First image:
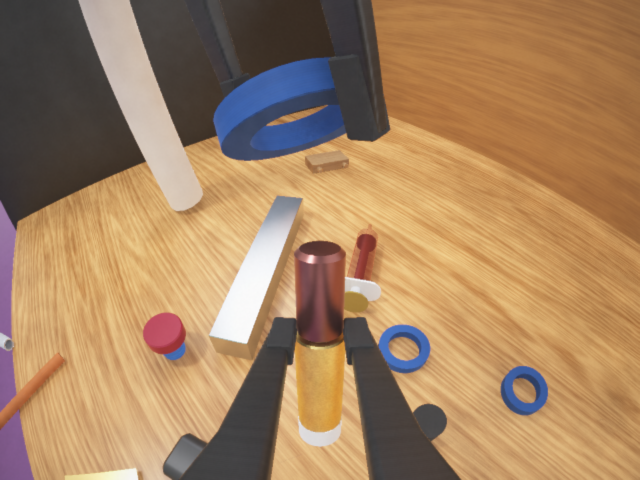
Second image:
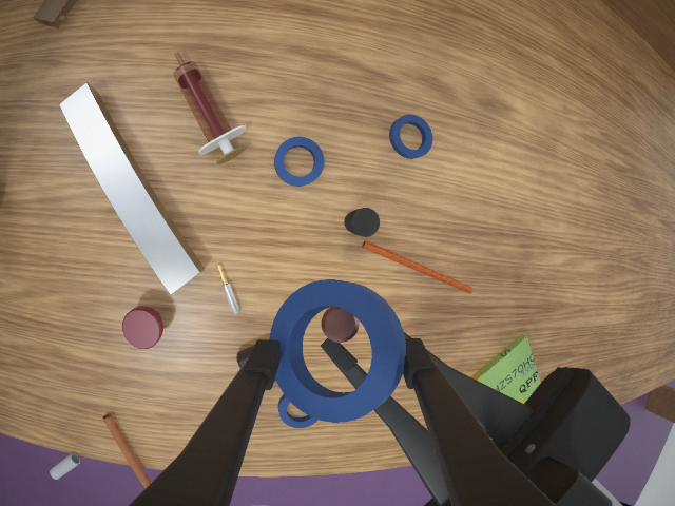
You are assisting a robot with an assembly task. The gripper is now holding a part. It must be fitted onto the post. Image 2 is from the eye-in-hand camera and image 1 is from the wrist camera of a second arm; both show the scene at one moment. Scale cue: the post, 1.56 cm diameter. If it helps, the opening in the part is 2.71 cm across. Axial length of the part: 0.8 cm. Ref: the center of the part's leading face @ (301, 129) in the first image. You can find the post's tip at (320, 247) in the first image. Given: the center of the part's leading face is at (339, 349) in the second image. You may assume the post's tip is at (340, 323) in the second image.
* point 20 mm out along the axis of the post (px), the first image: (320, 180)
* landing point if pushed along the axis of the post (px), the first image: (303, 253)

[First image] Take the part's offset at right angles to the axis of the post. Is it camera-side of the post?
Yes.

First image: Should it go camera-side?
No.
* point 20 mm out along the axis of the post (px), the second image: (340, 326)
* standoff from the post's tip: 34.2 mm
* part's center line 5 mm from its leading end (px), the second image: (332, 351)

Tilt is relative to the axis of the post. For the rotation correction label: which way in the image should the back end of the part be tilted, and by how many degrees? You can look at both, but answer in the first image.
Right, 17°

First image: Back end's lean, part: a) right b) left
b

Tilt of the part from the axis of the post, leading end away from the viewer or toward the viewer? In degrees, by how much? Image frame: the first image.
20 degrees toward
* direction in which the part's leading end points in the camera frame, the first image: [0.31, 0.95, 0.01]
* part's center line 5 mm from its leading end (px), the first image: (295, 112)
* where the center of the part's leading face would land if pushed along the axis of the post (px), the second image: (339, 339)
